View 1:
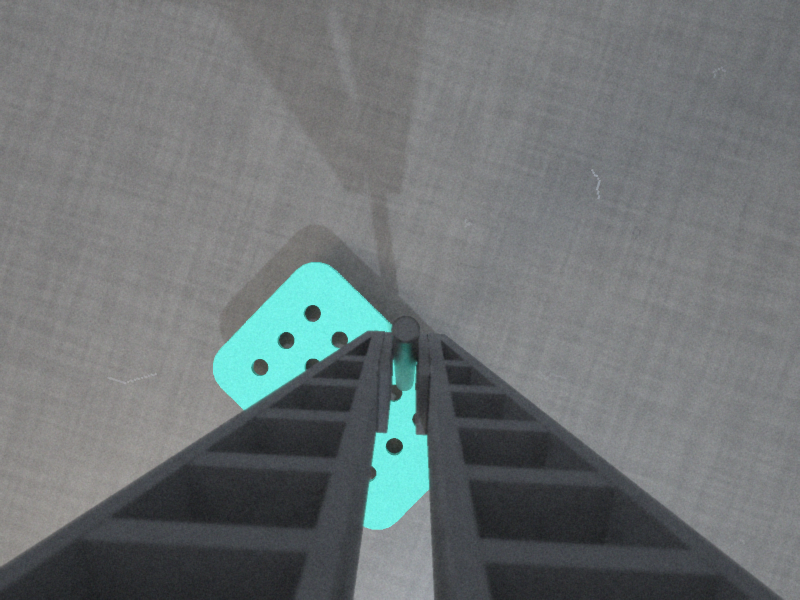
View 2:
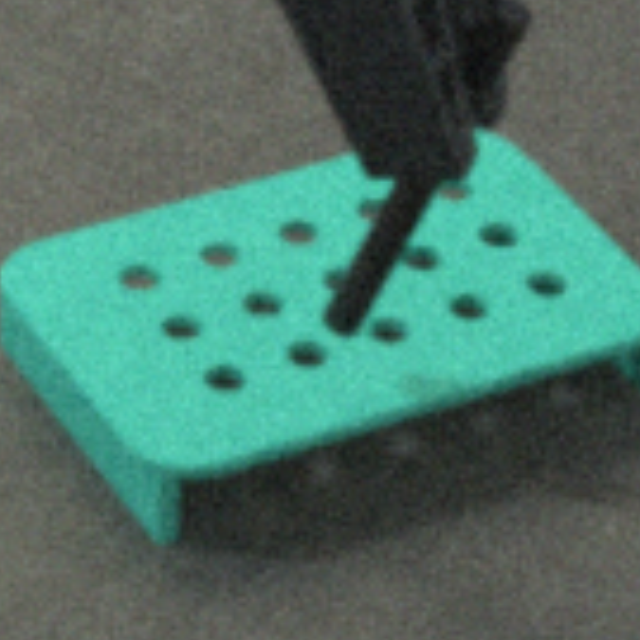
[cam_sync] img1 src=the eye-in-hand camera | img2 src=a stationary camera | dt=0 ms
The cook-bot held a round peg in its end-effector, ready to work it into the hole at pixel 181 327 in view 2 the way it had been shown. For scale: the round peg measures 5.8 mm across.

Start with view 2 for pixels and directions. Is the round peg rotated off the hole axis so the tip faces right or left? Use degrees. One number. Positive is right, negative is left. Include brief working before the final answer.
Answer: Tip at [339, 324]
50 mm back along its center line: [479, 70]
If it were straight, that would be at [355, 23]
The difference has a component of 125.6 px right
At about 7.52 px/mm, that's 125.6 / 7.52 = 16.7 mm
Its back end leans asin(16.7 / 50) = 20° that way, so its tip points left
Answer: -20
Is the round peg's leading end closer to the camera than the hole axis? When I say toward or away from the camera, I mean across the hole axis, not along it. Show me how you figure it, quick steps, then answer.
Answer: View 2: tip at [339, 324], hole at [181, 327]
View 1: tip at [404, 382], hole at [394, 446]
Let g be the gap along the axis, d the offset away from view 2's camera, and s the offset to the right in view 2
s ≈ 22.2 mm
In view 2 it looks 1.2 mm out along the axis: 0.8 g + 0.6 d - 0.01 s = 1.2
In view 1 it looks 1.3 mm across the axis (right is positive): -0.93 d - 0.36 s = 1.3
Solving: g = 9.3 mm, d = -10.0 mm
Answer: yes
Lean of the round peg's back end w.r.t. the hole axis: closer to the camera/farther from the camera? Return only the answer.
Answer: closer
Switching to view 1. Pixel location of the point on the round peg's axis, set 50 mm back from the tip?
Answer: [405, 343]
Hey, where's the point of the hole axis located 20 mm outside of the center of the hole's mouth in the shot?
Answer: [392, 468]
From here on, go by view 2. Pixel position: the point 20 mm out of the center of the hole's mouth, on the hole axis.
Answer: [185, 212]
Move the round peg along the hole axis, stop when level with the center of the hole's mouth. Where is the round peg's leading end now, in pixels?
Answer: [337, 378]
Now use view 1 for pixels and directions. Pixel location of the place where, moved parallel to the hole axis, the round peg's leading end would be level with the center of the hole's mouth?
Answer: [404, 377]
